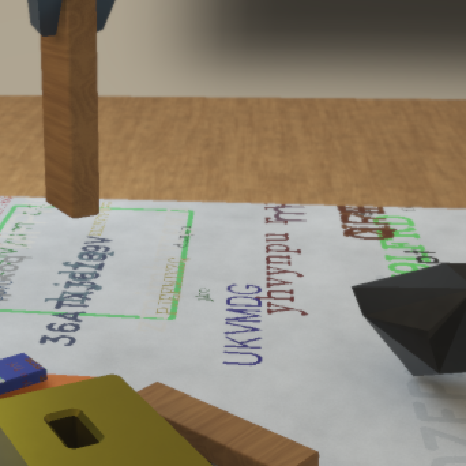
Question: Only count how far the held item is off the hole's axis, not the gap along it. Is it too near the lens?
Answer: No
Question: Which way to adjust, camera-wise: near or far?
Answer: Near.
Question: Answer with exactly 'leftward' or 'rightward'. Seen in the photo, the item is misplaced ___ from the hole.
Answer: rightward
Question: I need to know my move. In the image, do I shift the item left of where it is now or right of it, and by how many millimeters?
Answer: Left of it, 2 mm
